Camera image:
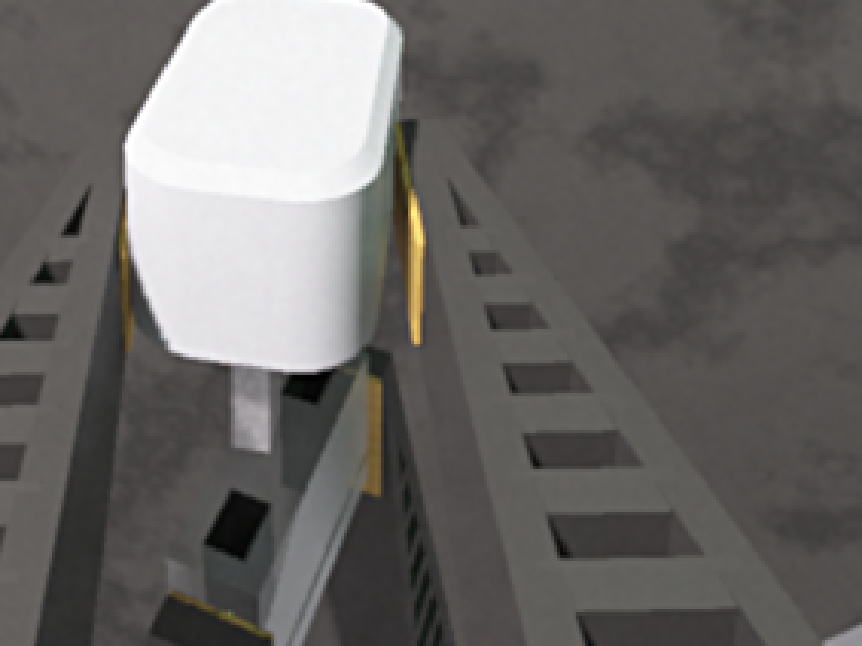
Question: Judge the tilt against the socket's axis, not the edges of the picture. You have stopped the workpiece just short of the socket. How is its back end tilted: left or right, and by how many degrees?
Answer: Right, 2°
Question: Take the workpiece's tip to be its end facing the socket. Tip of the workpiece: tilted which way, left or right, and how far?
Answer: 2° to the left
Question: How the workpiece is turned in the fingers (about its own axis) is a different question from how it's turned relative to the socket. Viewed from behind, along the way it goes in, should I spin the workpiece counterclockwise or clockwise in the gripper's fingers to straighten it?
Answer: counterclockwise
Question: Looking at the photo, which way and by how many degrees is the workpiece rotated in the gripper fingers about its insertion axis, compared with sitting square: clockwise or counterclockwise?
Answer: clockwise, 11°
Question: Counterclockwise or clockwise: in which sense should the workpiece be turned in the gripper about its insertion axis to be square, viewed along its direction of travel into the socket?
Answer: Counterclockwise
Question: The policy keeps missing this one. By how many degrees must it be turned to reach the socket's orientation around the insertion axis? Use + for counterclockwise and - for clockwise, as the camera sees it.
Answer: -13°
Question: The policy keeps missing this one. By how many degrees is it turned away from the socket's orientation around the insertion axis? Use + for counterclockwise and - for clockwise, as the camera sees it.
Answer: 13°
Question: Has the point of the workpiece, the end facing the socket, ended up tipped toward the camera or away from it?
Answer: Toward the camera
